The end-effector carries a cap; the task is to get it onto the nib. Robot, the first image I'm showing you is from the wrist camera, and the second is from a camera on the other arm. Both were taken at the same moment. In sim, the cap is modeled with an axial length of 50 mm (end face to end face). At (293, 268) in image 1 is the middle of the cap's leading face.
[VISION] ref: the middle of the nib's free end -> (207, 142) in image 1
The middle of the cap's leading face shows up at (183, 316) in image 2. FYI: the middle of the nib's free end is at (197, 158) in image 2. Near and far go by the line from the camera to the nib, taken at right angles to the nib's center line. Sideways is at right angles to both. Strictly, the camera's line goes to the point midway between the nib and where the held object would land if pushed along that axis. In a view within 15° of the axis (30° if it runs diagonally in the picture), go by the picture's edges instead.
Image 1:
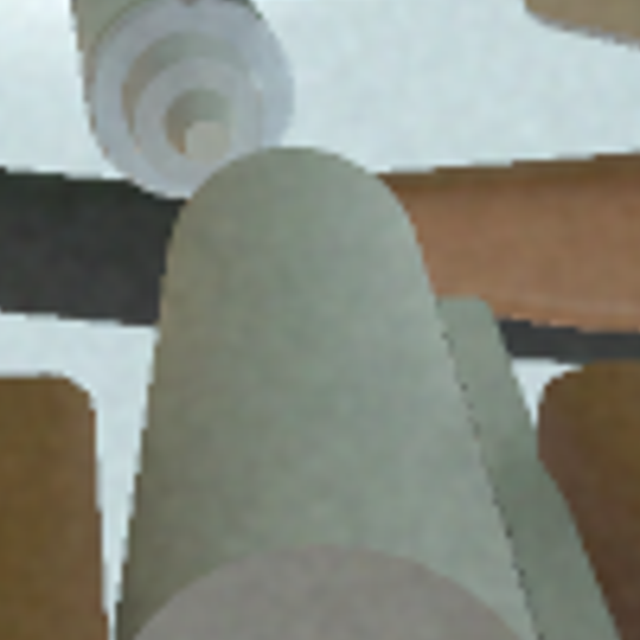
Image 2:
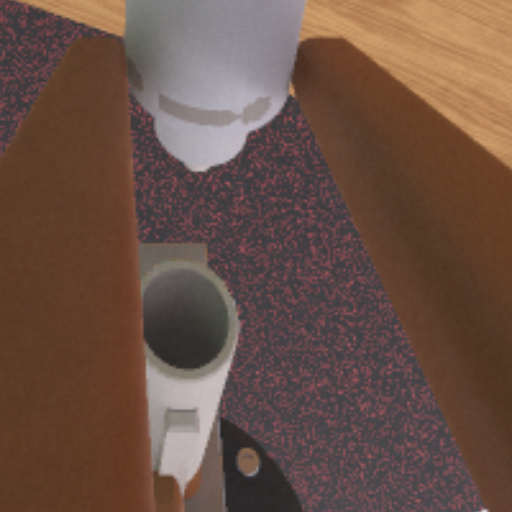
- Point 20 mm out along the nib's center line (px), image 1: (238, 223)
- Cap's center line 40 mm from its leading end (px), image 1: (319, 614)
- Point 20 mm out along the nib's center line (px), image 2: (186, 260)
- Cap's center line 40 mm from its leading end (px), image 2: (165, 416)
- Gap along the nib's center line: 0.029 m
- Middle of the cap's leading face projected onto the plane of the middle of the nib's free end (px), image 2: (198, 176)
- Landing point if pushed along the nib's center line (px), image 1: (237, 141)
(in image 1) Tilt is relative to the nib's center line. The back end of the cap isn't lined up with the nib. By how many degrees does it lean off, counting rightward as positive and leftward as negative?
-6°
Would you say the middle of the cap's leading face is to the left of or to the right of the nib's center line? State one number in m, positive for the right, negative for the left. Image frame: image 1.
0.002
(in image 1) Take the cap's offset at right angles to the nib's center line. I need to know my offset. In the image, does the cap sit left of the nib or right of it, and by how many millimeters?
Right of it, 2 mm
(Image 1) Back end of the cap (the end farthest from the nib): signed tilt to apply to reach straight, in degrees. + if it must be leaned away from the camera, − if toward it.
3°
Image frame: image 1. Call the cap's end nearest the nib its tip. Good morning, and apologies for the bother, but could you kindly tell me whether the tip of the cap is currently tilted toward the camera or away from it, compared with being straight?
Away
